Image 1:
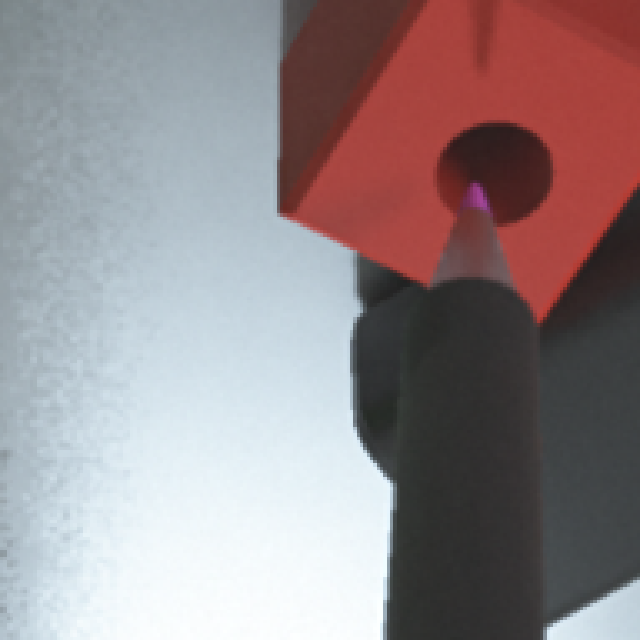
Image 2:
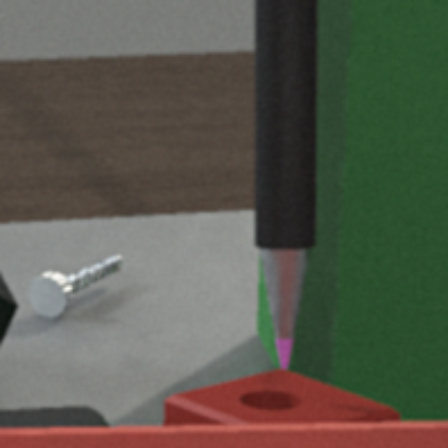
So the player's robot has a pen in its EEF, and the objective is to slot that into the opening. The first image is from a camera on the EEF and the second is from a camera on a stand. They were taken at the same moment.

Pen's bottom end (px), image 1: (474, 189)
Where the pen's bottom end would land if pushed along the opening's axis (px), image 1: (469, 161)
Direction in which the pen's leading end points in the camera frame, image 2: [0.00, 0.94, 0.33]
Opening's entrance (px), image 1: (494, 175)
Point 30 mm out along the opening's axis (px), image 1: (531, 354)
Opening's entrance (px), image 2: (271, 400)

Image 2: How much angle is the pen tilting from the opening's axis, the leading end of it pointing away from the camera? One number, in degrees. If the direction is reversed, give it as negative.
-6.3

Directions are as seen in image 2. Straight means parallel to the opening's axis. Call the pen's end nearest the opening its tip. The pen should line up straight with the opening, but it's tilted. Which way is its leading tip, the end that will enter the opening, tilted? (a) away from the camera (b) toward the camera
b
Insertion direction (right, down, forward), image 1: [-0.10, -0.46, 0.88]
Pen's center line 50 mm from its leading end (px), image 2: (286, 74)

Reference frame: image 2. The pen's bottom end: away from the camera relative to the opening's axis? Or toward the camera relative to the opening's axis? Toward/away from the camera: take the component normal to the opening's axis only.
Away

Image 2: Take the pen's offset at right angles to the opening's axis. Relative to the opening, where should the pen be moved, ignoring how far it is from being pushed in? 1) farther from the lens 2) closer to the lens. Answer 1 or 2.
2
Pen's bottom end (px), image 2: (284, 368)
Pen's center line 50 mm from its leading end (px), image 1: (465, 588)
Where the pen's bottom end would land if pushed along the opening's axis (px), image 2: (283, 397)

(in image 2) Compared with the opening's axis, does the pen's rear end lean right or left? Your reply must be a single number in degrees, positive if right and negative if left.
-2.2

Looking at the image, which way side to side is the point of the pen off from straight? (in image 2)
Right

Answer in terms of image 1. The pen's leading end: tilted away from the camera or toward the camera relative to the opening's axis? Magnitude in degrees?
Toward, 2.7°

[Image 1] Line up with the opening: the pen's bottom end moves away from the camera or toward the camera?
Away

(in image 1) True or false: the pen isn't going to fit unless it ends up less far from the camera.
False
